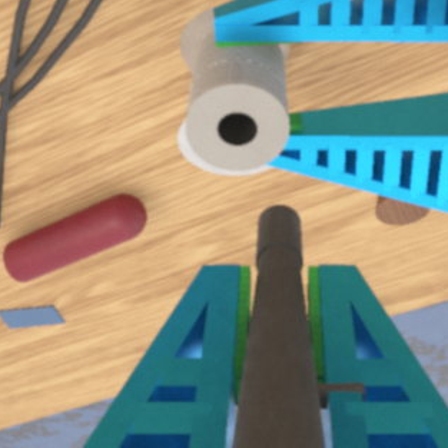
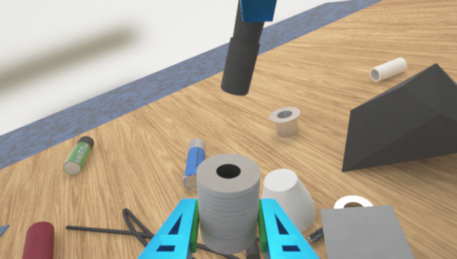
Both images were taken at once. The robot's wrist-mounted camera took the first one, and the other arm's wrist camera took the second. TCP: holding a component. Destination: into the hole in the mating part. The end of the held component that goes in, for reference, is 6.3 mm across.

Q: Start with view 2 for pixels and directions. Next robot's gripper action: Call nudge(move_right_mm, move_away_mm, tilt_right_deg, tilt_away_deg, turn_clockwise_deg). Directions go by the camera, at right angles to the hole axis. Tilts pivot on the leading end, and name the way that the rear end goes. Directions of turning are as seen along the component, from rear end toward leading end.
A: nudge(-1.3, 6.5, -12, -2, 0)
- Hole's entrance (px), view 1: (237, 129)
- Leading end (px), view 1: (279, 222)
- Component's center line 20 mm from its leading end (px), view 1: (279, 306)
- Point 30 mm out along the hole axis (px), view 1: (233, 247)
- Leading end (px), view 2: (234, 90)
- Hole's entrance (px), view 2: (228, 171)
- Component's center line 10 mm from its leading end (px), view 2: (244, 44)
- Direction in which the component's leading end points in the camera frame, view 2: [-0.20, 0.88, 0.43]
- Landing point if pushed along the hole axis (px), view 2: (233, 185)
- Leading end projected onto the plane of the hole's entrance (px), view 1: (274, 122)
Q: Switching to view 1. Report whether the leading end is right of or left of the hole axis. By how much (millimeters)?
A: 6.5 mm right
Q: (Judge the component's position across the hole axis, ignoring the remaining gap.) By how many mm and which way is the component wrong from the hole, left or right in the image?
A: 6.5 mm right
